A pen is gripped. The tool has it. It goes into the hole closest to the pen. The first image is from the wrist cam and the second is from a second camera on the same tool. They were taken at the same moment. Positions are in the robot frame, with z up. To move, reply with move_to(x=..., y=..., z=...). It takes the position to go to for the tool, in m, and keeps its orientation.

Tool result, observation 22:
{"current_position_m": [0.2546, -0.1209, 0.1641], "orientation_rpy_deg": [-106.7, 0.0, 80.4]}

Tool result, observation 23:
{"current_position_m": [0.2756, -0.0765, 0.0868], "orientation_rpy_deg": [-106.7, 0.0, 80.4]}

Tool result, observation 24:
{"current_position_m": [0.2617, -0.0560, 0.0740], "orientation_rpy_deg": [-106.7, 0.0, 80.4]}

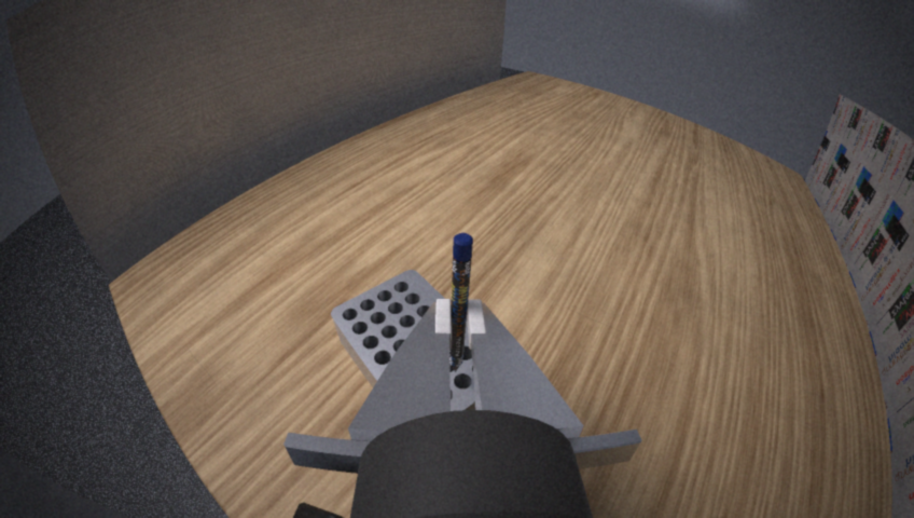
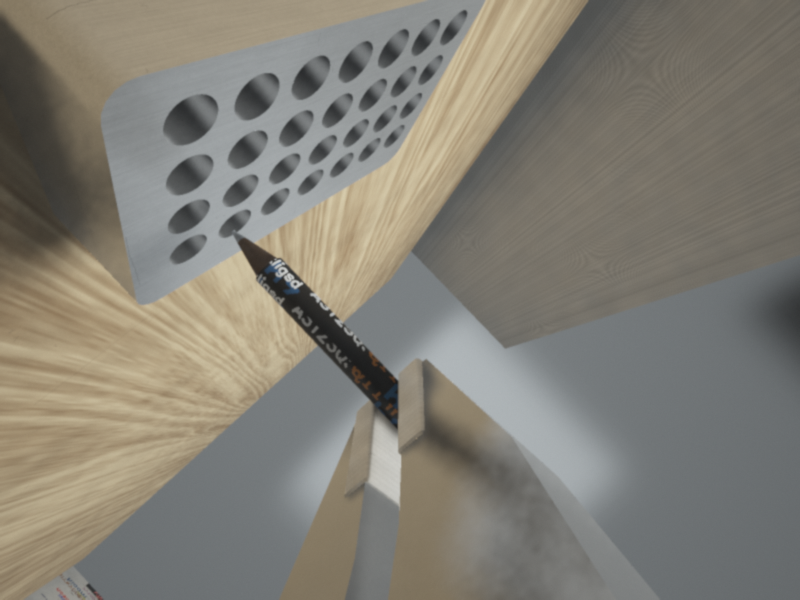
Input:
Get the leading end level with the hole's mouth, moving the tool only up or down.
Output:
move_to(x=0.2617, y=-0.0560, z=0.0643)

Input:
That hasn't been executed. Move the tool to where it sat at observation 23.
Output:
move_to(x=0.2756, y=-0.0765, z=0.0868)
